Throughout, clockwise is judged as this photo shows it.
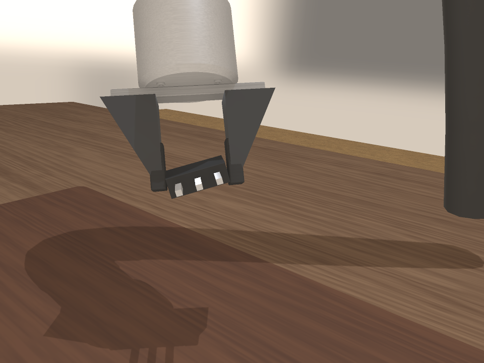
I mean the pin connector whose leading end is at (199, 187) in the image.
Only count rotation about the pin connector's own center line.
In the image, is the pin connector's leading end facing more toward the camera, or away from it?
toward

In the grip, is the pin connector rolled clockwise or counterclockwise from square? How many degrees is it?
counterclockwise, 12 deg
